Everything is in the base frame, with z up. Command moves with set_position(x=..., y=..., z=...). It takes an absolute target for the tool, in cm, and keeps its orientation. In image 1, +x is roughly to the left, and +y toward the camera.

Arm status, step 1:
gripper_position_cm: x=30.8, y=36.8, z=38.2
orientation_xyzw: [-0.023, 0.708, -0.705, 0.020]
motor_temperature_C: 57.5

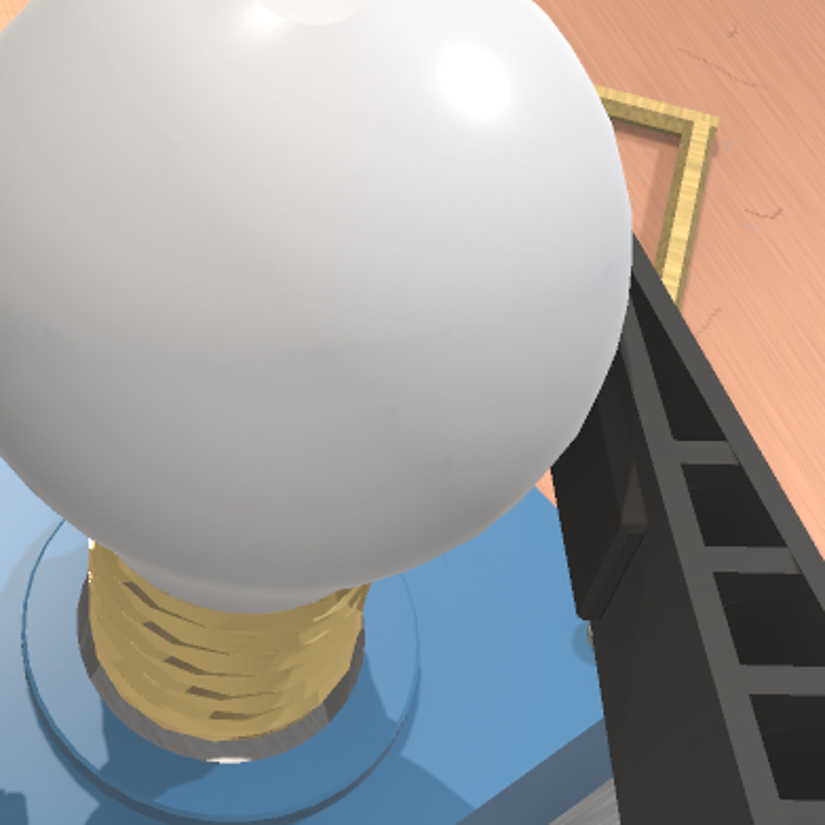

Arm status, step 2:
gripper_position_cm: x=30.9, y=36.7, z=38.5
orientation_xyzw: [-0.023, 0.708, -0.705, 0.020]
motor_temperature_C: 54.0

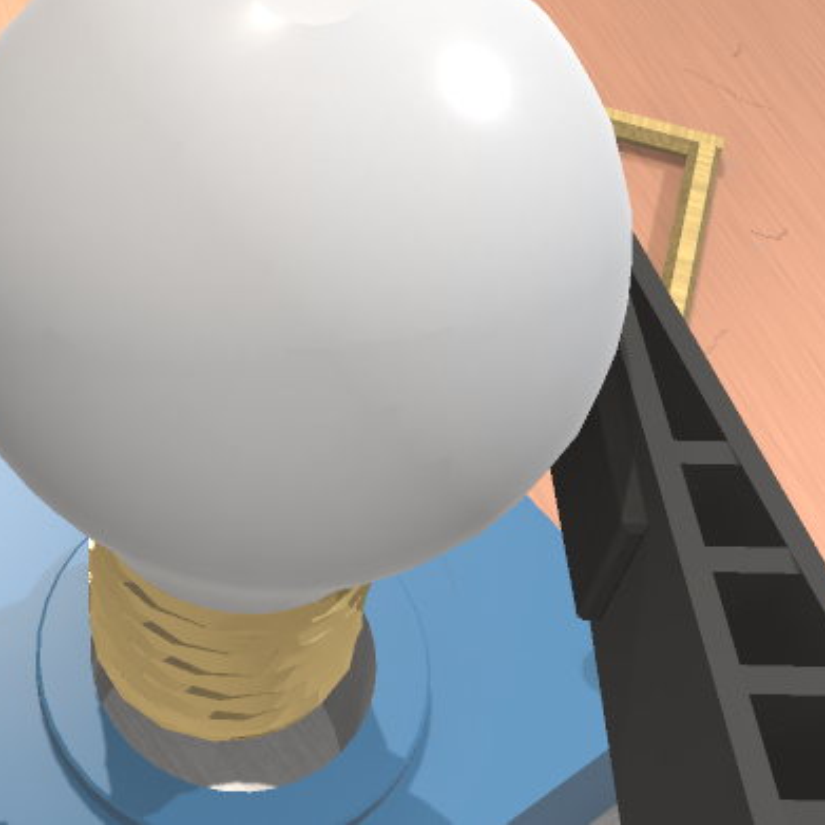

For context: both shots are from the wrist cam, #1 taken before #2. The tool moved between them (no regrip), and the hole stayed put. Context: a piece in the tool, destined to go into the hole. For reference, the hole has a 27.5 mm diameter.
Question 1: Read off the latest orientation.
[-0.023, 0.708, -0.705, 0.020]
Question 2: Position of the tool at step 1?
x=30.8, y=36.8, z=38.2
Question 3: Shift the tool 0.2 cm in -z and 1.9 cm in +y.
set_position(x=30.9, y=38.6, z=38.3)
